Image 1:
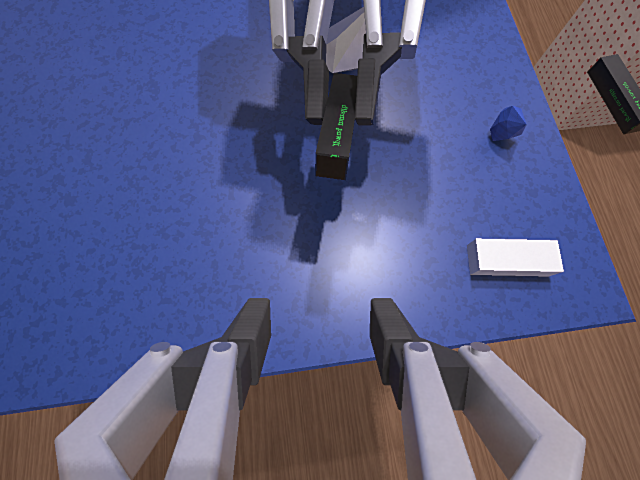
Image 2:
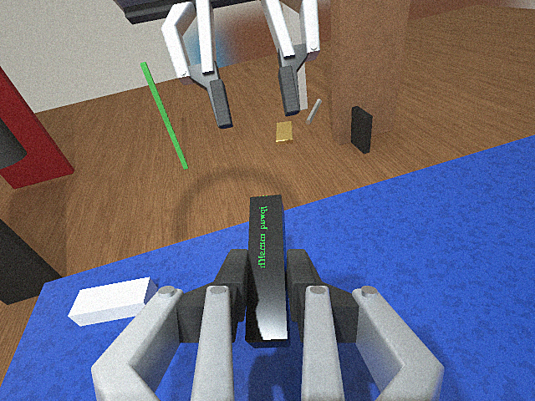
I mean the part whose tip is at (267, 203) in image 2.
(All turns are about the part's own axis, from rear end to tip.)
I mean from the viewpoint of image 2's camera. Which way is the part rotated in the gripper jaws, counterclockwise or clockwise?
counterclockwise
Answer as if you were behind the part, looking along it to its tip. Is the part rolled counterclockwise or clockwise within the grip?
counterclockwise
